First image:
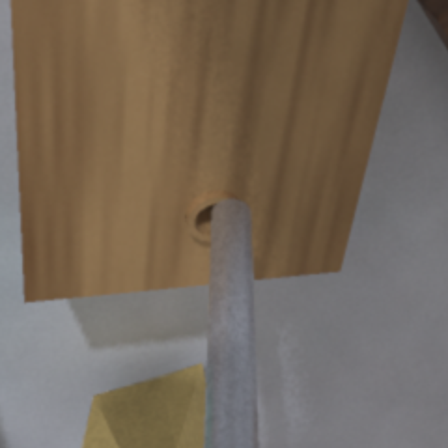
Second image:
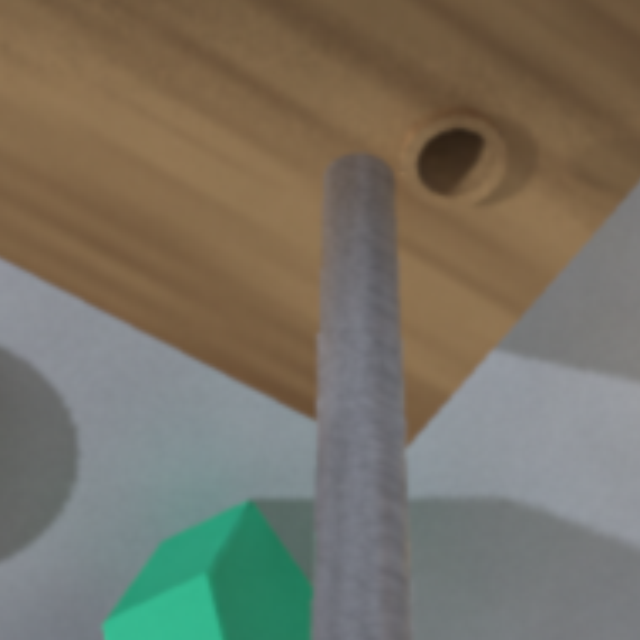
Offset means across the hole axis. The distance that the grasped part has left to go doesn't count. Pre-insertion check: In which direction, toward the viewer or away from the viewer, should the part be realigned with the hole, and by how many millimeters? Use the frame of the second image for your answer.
Away from the viewer, 8.7 mm
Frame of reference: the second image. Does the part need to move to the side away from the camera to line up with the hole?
Yes
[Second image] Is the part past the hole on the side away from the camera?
No
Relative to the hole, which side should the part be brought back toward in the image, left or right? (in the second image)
Right
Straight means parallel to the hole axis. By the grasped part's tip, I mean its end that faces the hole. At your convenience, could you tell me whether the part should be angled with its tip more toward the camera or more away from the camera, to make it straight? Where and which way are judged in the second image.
Away
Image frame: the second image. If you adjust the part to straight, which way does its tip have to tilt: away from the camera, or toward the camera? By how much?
Away from the camera, 8.9 degrees
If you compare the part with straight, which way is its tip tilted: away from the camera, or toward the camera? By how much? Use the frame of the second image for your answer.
Toward the camera, 8.9 degrees
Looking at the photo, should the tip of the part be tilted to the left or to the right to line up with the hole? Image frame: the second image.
To the left.
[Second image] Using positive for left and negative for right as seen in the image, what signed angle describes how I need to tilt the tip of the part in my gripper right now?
9.3°
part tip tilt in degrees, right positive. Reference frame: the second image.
9.3
